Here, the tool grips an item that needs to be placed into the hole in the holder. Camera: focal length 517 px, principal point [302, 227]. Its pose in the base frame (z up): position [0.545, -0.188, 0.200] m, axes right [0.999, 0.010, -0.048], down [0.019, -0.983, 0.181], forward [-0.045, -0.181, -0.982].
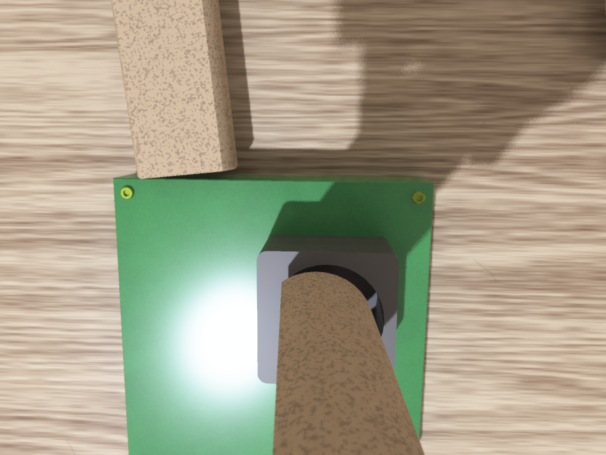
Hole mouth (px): [326, 320]
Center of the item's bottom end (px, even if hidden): [314, 326]
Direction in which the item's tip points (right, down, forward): [-0.02, -0.25, 0.97]
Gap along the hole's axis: 4.9 mm
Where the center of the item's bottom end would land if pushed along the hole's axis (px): [315, 320]
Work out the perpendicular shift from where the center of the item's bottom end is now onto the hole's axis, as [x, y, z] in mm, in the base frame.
[3.7, 0.2, 0.0]
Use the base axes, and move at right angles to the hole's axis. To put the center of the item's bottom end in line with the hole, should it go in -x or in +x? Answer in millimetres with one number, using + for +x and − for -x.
3.7
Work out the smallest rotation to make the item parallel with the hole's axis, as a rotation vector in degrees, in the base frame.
[-4, -4, 0]
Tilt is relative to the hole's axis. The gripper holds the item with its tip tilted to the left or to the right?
The tip is tilted to the left.
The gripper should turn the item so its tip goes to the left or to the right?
So the tip goes to the right.
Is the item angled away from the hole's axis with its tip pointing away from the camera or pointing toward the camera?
Toward
